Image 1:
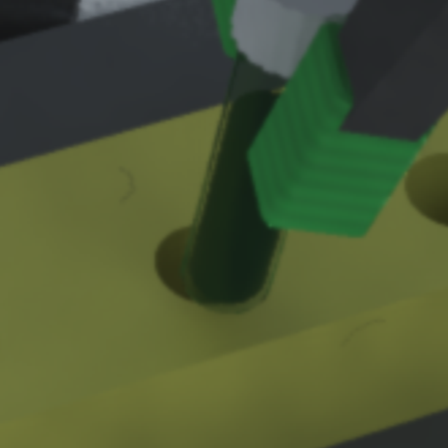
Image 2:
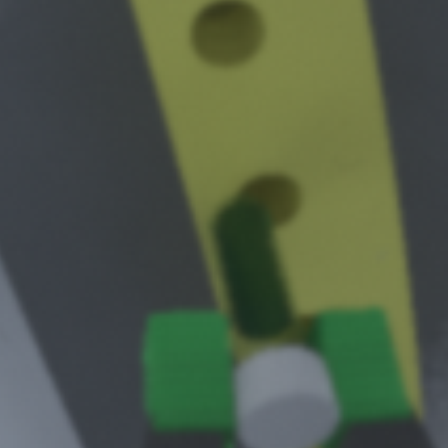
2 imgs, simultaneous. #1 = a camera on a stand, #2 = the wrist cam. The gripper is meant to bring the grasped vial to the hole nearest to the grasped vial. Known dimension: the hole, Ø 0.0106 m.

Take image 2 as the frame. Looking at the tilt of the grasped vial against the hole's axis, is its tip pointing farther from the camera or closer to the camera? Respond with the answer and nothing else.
closer
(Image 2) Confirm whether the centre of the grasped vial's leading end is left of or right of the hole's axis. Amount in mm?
5.0 mm left
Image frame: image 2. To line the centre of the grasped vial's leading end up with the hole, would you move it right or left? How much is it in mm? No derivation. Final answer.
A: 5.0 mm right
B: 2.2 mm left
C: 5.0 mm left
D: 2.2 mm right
A
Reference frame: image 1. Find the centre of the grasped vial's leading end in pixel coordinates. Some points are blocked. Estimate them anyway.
(224, 282)
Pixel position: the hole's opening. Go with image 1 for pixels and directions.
(206, 264)
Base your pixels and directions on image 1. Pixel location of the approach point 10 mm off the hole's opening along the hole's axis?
(220, 197)
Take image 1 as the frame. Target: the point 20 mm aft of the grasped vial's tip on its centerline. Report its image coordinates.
(264, 141)
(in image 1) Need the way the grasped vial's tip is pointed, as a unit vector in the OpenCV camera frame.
[-0.06, 0.59, 0.80]
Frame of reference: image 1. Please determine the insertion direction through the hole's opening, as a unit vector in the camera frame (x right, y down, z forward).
[-0.02, 0.58, 0.81]
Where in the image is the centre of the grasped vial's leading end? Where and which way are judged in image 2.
(238, 217)
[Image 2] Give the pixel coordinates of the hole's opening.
(268, 202)
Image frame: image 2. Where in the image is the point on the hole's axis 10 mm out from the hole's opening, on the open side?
(280, 240)
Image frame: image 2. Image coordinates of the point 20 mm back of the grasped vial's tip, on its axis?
(260, 306)
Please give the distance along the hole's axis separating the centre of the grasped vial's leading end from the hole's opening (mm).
3.0
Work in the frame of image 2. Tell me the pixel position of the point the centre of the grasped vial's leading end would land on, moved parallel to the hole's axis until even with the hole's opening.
(235, 206)
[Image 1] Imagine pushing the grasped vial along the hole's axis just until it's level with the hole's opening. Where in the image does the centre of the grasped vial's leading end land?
(219, 302)
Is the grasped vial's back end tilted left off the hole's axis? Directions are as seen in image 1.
no
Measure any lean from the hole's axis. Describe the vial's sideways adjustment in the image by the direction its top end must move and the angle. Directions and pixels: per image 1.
Left, 1.9°
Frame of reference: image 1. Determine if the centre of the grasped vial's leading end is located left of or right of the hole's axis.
right
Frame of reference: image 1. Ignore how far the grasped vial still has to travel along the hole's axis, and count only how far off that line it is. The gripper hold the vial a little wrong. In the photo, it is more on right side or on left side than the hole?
Right side
